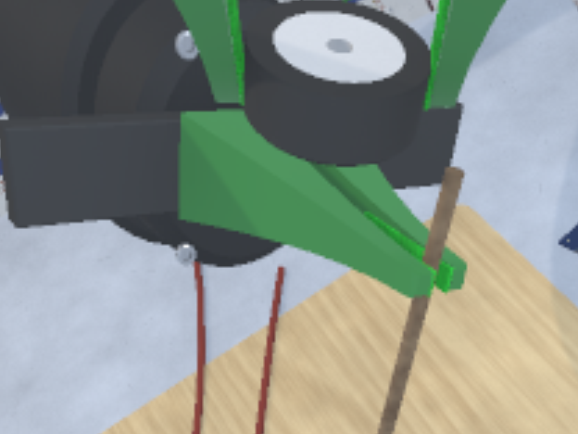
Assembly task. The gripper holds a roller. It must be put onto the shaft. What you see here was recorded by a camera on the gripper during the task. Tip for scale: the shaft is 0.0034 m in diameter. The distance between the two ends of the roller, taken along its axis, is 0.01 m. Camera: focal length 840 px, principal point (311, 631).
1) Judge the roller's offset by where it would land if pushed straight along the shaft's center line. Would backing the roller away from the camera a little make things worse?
No
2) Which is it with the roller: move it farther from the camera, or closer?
Move it farther from the camera, 8 mm.
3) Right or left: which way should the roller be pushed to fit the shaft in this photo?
It should be pushed to the right.
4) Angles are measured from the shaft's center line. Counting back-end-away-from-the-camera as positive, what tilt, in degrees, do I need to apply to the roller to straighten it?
11 degrees
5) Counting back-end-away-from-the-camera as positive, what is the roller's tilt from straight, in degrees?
-11 degrees
